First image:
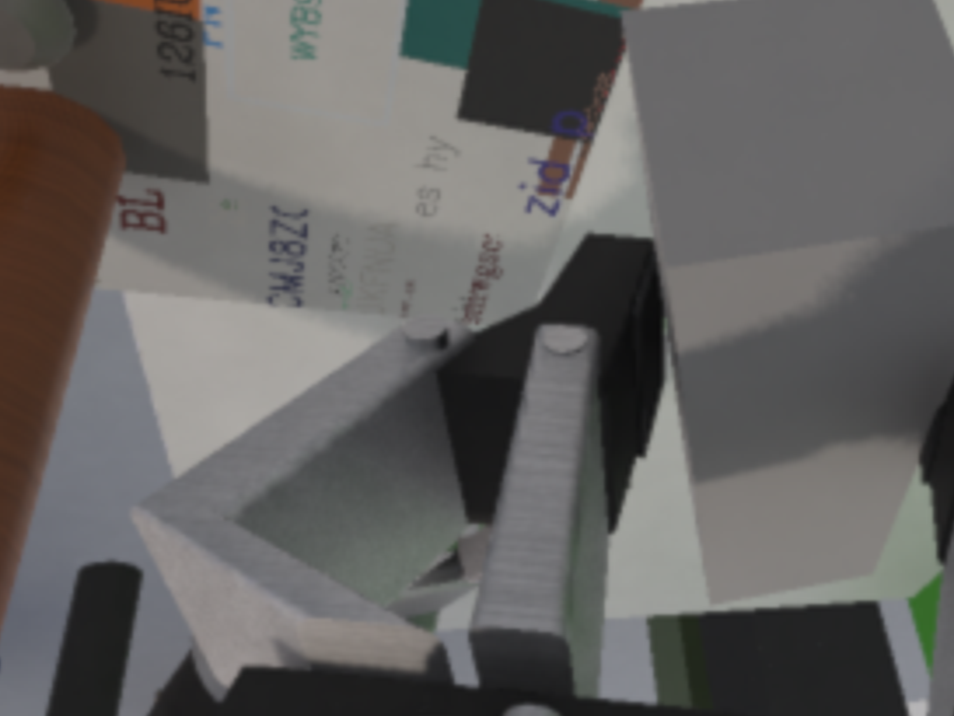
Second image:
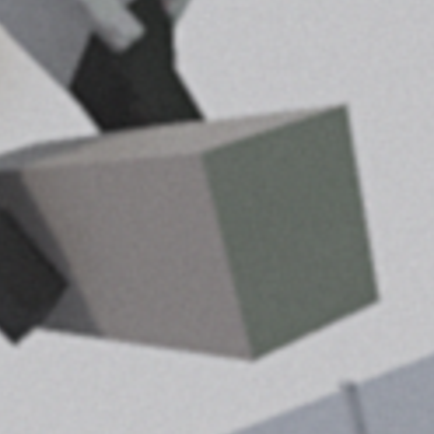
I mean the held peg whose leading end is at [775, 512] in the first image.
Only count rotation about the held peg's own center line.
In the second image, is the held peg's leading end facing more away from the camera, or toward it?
Toward

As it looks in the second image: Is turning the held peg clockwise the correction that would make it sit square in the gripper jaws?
No

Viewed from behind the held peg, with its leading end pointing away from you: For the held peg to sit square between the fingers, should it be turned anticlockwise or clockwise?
Clockwise
